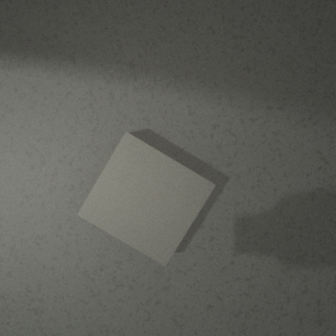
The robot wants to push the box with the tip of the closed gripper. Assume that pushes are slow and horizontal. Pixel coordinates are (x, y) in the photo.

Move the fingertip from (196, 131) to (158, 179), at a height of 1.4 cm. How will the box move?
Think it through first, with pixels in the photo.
In the photo, it goes mostly down.
The center of mass is at (144, 196).
The push's line passes through the center of mass.
Pushing down, through the center of mass, slides it with almost no turn.
Answer: It slides along with almost no turn.
